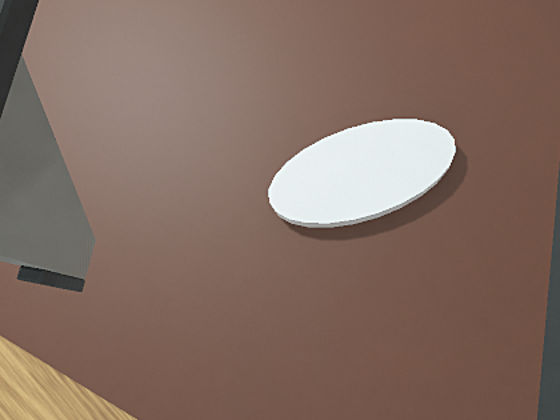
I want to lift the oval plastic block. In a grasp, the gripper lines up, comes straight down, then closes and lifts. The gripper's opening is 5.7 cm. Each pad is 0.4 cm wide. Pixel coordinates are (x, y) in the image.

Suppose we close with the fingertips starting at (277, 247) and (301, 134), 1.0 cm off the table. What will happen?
It slips out as the fingers close.
